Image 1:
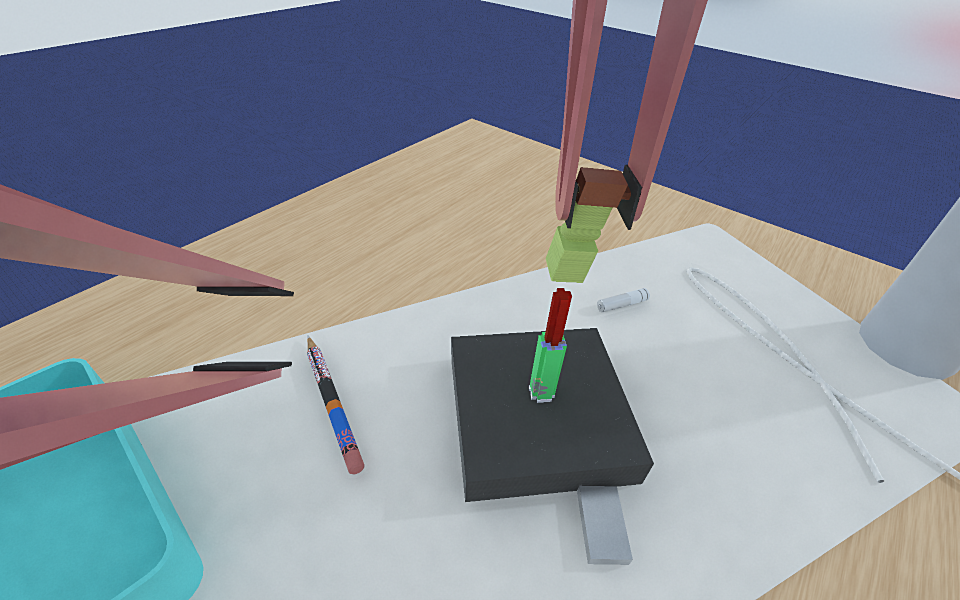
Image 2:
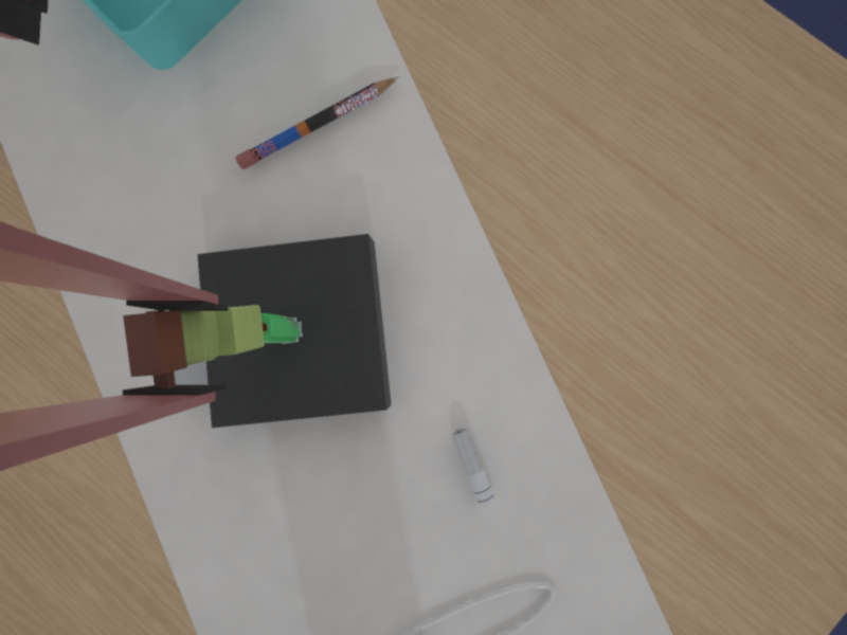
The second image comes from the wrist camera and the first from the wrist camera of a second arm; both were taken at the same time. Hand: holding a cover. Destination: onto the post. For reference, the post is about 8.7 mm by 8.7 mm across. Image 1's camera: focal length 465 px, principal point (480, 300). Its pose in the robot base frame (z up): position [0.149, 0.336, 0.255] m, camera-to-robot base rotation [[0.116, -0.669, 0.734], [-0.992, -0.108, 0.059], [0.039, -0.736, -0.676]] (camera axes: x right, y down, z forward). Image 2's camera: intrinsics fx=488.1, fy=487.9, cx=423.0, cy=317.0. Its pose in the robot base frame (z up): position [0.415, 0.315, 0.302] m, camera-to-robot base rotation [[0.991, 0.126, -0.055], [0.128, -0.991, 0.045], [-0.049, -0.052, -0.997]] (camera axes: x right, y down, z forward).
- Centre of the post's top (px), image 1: (562, 293)
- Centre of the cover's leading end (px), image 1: (564, 270)
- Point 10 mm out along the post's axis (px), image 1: (566, 278)
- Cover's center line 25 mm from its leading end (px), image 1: (580, 232)
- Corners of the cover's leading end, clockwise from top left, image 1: (544, 257), (576, 259), (583, 283), (551, 281)
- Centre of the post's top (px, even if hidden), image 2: (227, 325)
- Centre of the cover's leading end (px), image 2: (242, 327)
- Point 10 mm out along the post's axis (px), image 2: (215, 324)
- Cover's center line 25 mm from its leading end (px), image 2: (205, 334)
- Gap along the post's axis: 7 mm
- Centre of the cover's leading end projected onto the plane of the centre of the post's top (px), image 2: (250, 328)
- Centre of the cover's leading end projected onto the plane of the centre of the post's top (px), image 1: (561, 281)
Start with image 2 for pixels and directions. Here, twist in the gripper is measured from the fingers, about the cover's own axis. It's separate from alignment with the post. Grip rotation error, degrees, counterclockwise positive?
+5°
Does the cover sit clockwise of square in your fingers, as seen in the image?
No
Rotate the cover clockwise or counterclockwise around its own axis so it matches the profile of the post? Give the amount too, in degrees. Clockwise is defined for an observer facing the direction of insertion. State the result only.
1 degree counterclockwise
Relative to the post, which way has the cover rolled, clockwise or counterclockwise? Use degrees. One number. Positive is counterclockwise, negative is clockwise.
-1
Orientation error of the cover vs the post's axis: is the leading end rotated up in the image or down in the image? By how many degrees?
7 degrees up
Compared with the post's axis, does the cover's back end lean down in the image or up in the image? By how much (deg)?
7 degrees down
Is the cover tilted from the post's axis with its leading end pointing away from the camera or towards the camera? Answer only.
Towards
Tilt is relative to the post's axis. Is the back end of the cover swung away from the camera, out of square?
Yes
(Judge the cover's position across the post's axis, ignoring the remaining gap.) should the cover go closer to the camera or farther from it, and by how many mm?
farther from the camera, 10 mm
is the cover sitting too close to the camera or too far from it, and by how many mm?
too close to the camera, 10 mm
